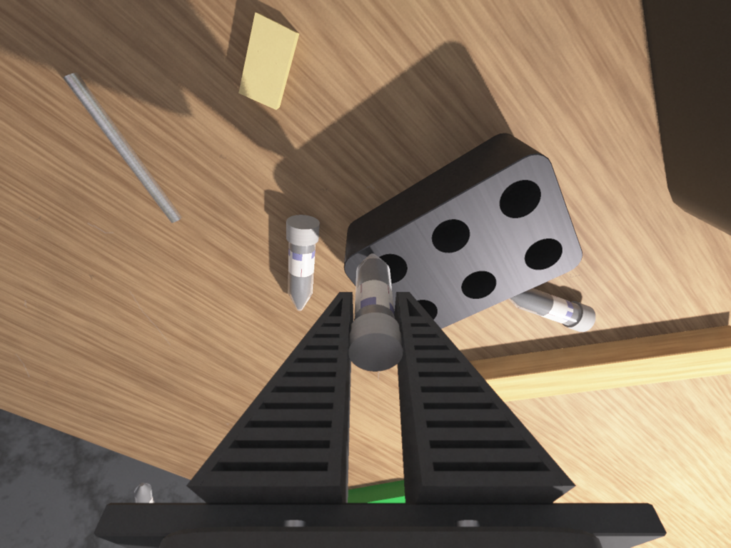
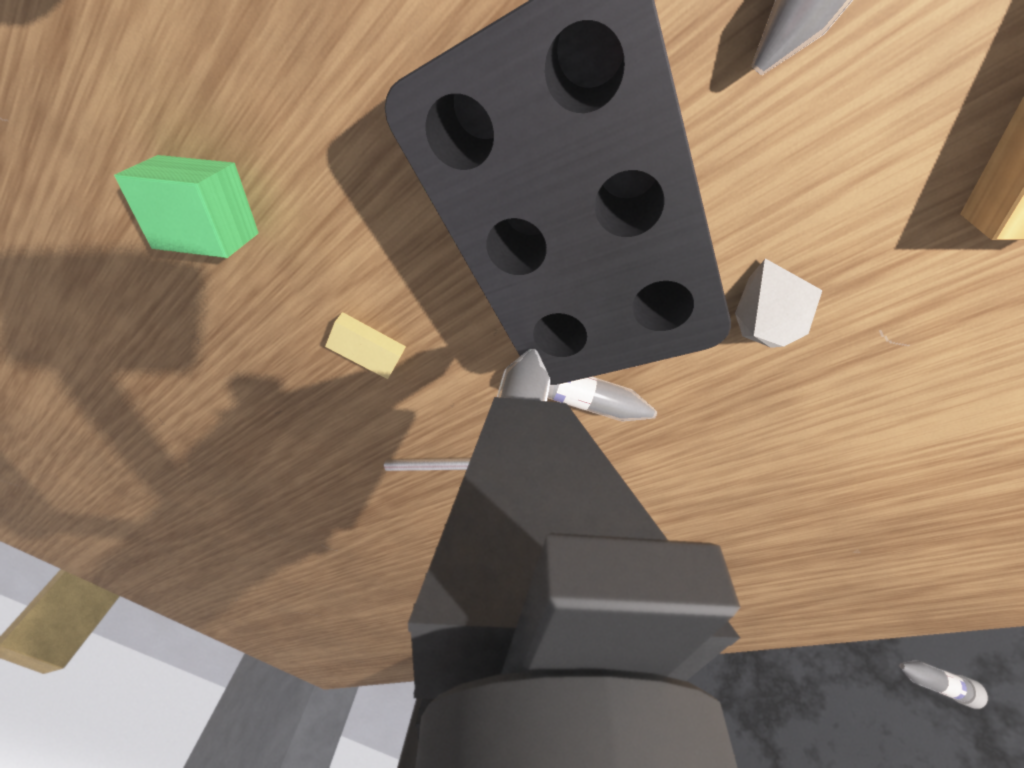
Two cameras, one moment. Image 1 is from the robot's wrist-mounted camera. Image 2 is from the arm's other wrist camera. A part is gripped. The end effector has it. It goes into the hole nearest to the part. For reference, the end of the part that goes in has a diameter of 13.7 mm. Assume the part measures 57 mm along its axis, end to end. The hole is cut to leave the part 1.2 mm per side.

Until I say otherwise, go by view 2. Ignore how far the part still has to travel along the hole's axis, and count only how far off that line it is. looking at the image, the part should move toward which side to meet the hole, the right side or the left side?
the right side
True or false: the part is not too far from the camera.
False
